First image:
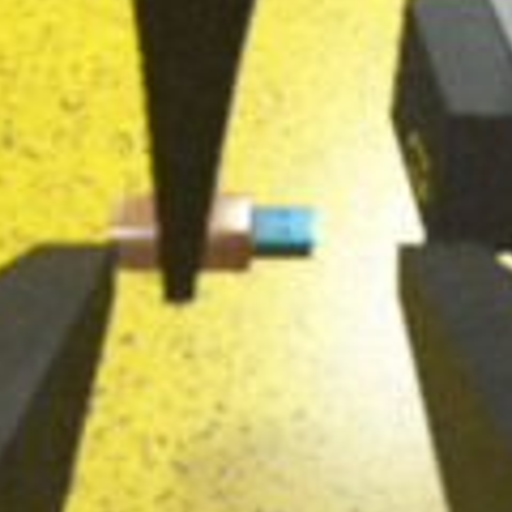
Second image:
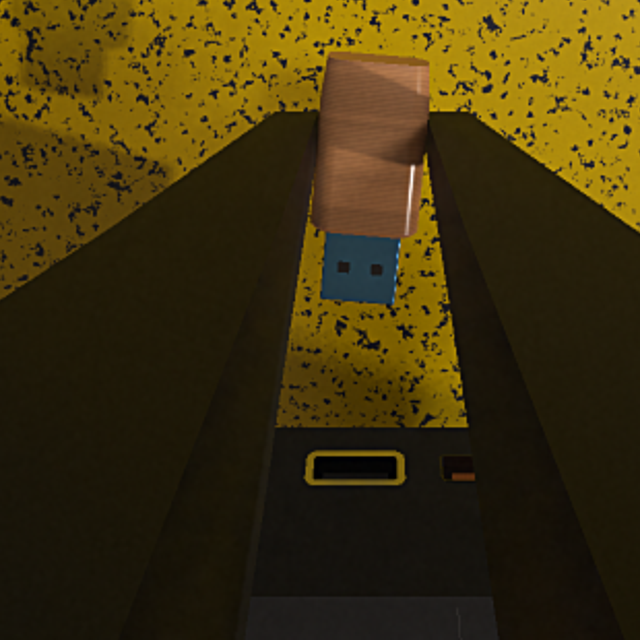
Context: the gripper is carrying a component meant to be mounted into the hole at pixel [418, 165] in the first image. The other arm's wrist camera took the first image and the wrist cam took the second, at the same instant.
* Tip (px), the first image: [313, 232]
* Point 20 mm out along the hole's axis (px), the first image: [313, 165]
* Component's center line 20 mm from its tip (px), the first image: [210, 232]
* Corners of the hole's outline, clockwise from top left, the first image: [414, 136], [426, 174], [423, 195], [411, 157]
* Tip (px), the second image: [357, 296]
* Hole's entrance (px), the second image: [355, 468]
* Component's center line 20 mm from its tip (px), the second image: [368, 177]
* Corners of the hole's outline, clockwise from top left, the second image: [314, 456], [396, 456], [397, 480], [312, 480]
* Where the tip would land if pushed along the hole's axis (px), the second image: [357, 400]
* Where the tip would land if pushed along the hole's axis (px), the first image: [409, 232]

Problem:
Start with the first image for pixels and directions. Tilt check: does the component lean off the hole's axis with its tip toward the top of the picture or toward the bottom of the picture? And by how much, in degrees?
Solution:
0 degrees

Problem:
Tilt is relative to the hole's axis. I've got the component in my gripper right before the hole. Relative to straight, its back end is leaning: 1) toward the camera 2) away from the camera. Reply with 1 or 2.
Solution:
2

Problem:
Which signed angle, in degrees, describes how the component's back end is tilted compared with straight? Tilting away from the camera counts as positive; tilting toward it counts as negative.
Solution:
+6°

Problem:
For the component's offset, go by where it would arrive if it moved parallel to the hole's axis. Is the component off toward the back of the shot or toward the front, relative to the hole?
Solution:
Toward the back

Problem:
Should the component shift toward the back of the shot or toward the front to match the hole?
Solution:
Toward the front

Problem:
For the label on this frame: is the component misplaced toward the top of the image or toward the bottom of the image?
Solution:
Bottom

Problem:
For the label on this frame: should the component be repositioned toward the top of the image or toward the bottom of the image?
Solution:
Top
